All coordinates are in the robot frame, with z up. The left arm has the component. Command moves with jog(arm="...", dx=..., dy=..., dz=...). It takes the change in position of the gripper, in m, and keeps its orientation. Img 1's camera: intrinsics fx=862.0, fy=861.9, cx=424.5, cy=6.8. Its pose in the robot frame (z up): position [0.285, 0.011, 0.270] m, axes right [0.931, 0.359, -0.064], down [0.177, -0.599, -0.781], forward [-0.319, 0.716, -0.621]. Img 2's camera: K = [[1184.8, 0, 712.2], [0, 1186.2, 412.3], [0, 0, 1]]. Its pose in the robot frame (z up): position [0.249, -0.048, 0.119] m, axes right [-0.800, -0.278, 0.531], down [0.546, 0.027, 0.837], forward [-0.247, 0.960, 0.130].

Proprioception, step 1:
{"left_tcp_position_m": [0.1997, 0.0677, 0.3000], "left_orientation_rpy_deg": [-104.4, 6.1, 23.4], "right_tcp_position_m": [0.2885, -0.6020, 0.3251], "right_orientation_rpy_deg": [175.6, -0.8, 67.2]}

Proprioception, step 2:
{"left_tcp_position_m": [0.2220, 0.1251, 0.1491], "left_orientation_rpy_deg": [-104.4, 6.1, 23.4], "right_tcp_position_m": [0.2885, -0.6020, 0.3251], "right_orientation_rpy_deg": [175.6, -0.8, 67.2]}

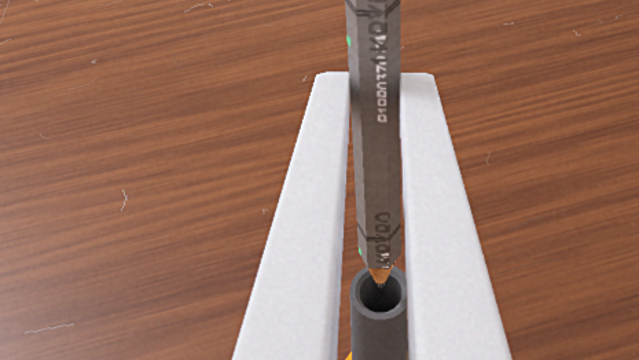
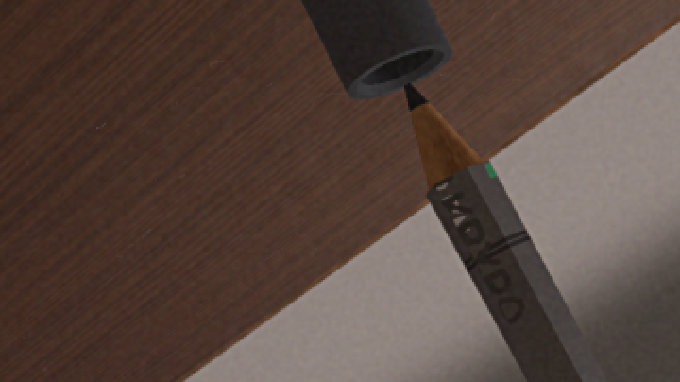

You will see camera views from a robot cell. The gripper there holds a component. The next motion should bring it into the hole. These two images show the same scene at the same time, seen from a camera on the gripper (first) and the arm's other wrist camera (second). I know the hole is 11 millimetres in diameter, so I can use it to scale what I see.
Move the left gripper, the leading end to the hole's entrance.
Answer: jog(arm="left", dx=-0.0001, dy=-0.0001, dz=-0.0019)
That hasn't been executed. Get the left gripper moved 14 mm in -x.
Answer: jog(arm="left", dx=-0.0140, dy=0.0000, dz=0.0000)
